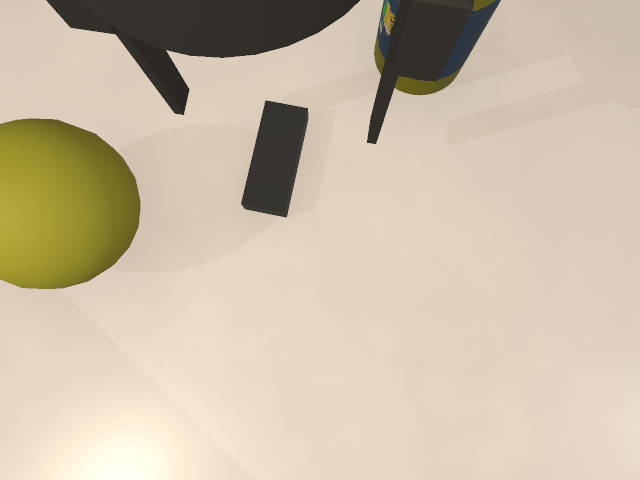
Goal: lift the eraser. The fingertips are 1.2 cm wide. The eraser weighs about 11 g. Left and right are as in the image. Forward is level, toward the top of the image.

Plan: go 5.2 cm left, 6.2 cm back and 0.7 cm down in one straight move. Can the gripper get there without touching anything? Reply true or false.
false
